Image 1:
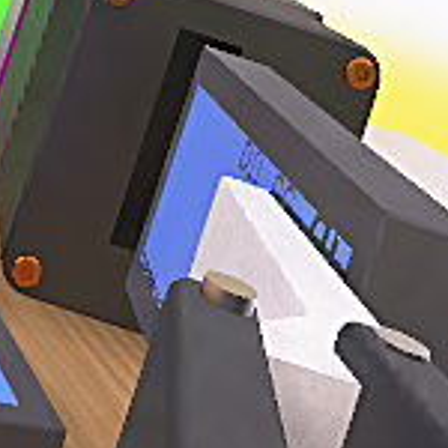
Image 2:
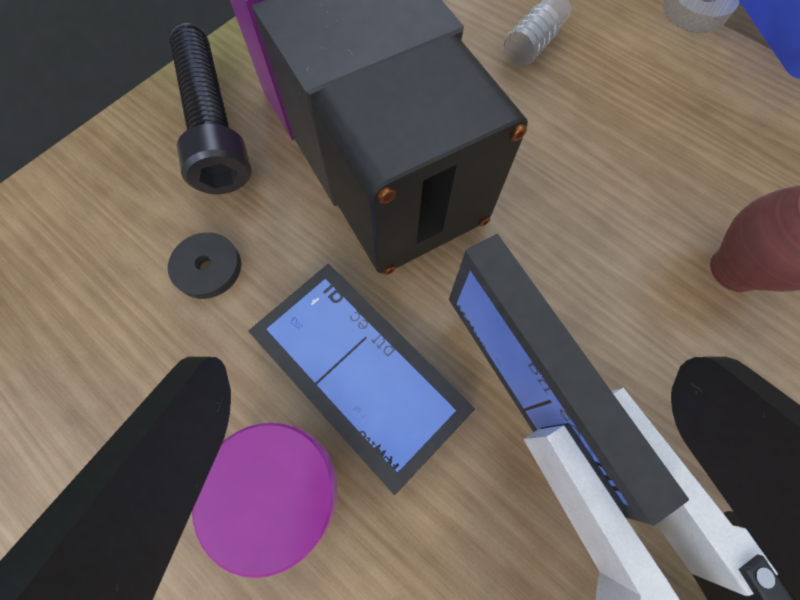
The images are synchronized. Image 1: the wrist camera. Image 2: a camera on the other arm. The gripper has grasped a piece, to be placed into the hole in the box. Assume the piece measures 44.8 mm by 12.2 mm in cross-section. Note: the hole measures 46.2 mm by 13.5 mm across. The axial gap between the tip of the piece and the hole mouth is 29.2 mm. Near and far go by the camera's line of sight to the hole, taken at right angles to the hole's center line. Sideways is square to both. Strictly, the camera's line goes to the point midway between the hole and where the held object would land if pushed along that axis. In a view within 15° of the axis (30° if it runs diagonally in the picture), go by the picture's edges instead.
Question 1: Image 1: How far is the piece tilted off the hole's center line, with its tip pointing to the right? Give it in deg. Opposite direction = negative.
0
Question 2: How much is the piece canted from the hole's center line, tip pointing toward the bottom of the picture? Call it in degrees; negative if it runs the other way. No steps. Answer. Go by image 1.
0
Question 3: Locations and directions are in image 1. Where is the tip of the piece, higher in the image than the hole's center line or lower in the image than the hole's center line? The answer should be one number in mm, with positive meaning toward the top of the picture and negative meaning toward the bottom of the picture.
3
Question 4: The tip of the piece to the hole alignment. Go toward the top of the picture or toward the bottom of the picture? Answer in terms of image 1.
Down
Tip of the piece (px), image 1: (196, 174)
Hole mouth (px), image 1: (176, 145)
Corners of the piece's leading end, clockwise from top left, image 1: (203, 44), (267, 66), (189, 305), (124, 284)
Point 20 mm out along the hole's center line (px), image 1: (196, 175)
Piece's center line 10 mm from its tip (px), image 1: (208, 193)
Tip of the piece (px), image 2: (469, 270)
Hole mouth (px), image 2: (434, 209)
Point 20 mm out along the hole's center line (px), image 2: (461, 249)
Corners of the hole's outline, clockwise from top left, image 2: (422, 180), (457, 164), (442, 231), (416, 244)
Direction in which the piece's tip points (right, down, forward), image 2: [-0.49, -0.82, 0.29]
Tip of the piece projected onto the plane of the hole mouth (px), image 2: (428, 209)
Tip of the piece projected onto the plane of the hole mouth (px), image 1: (166, 130)
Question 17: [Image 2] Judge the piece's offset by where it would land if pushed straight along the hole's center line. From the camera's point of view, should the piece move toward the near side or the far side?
Toward the far side.
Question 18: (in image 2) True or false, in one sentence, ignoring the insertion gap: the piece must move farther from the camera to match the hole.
True, it must move farther from the camera.
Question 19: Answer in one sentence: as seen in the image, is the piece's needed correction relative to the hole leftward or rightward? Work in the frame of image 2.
Its needed correction is rightward.
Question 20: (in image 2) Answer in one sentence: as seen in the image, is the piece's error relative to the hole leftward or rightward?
Its error is leftward.
